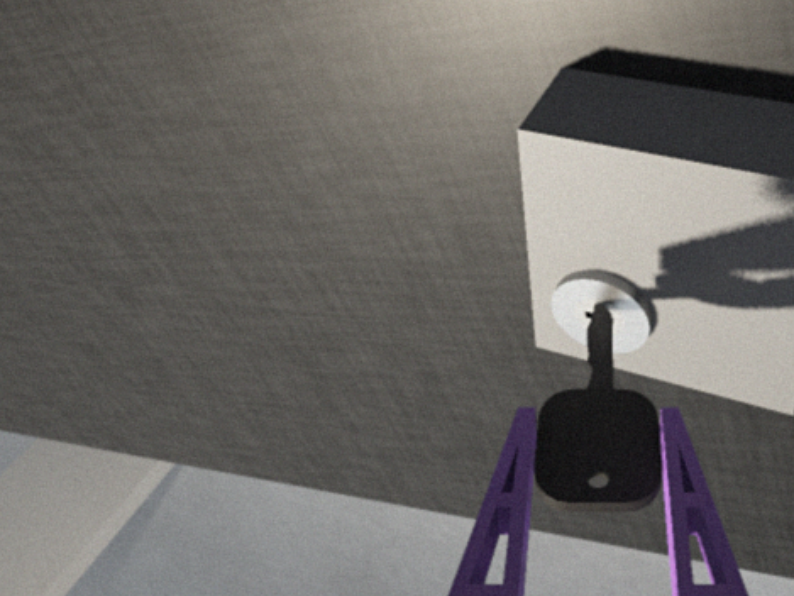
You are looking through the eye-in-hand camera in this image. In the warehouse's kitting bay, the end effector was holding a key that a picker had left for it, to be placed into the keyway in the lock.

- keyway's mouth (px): [599, 317]
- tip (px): [598, 306]
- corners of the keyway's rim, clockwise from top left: [585, 310], [613, 317], [613, 324], [585, 317]
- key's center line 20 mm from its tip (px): [598, 378]
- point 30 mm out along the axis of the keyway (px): [554, 431]

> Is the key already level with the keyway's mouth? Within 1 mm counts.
yes
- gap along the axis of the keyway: 0 mm
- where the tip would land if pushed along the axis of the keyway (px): [598, 305]

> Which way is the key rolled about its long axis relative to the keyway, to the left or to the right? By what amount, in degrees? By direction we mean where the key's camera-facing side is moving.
0 deg

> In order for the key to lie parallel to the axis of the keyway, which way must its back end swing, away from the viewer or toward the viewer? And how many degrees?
8 deg away

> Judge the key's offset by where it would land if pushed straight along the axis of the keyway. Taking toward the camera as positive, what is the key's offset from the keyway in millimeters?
4 mm

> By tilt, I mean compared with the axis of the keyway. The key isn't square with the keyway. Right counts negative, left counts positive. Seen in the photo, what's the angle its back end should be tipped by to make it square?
16°

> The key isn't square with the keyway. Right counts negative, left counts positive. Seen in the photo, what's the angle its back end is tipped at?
-16°
